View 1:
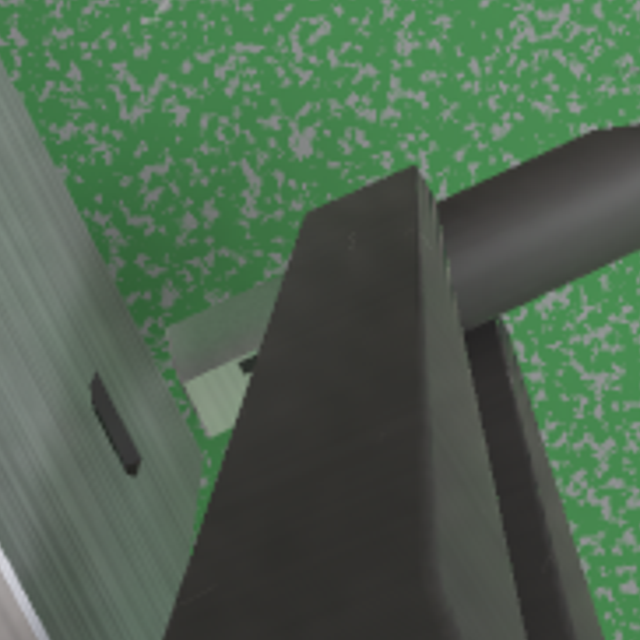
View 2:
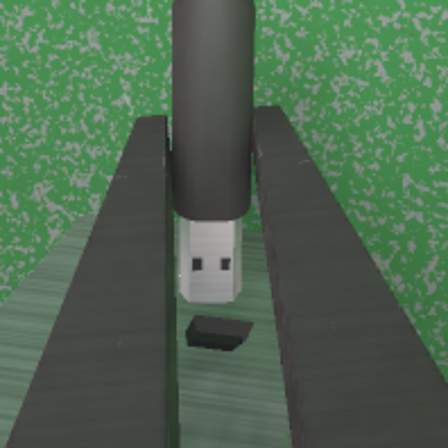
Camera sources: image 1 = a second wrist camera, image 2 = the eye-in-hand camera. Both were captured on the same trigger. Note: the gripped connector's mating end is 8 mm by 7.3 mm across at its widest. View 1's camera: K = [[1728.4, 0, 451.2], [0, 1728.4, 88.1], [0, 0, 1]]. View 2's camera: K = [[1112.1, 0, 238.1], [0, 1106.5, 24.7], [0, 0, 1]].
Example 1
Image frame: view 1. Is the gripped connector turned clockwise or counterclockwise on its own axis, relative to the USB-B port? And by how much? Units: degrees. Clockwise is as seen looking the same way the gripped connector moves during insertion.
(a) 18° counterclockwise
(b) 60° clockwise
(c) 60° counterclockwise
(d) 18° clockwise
a
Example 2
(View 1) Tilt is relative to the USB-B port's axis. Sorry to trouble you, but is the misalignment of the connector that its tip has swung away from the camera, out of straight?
No
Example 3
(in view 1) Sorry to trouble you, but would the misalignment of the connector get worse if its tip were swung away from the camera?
No
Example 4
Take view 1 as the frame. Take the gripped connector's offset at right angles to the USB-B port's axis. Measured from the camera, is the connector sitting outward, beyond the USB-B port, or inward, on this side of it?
Inward
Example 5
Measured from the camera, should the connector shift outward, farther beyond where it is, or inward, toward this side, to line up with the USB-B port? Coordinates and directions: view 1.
Outward
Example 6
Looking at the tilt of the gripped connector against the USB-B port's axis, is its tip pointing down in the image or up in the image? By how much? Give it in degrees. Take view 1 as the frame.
1° up
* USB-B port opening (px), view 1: (114, 428)
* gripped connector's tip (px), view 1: (189, 388)
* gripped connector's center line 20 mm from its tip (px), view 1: (413, 284)
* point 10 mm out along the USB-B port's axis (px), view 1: (225, 374)
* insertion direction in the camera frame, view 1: [-0.90, 0.43, -0.05]
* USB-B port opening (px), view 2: (216, 333)
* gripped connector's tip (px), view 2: (209, 290)
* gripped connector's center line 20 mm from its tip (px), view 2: (211, 149)
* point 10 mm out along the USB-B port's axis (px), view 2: (215, 266)
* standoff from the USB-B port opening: 7 mm
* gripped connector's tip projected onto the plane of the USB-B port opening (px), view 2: (210, 337)
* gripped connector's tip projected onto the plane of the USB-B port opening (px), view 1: (110, 426)
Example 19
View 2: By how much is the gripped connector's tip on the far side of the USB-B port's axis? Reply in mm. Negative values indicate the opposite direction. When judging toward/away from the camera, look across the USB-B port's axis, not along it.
-1
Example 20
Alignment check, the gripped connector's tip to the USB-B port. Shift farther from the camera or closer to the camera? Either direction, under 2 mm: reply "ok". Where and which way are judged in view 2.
ok
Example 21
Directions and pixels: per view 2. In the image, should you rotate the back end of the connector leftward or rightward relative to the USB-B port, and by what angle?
Leftward, 2°
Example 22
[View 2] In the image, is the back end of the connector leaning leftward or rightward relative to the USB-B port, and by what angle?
Rightward, 2°
